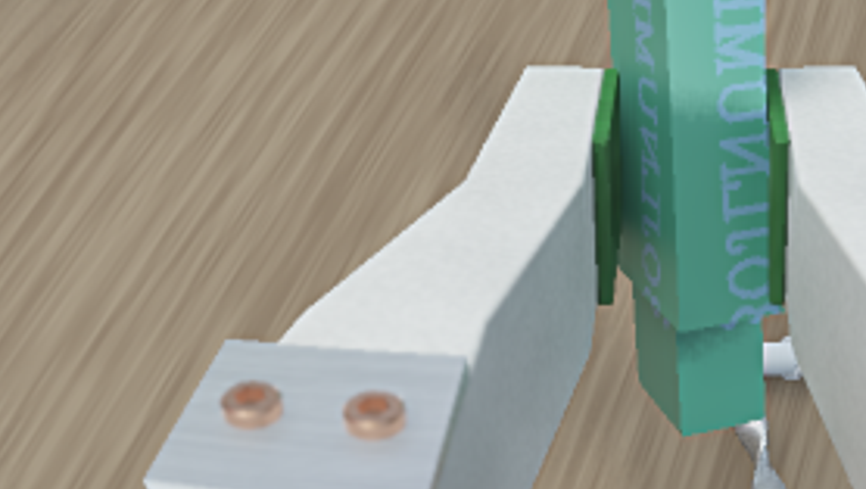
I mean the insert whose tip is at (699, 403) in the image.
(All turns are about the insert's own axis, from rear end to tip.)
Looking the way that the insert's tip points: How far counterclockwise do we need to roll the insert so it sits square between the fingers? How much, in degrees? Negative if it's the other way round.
-20
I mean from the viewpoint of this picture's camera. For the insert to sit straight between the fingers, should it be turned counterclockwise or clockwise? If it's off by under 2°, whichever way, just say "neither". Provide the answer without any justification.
Clockwise
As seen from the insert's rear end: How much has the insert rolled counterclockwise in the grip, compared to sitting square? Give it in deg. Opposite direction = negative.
20
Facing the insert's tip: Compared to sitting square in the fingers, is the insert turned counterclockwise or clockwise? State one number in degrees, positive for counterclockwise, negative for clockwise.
-20
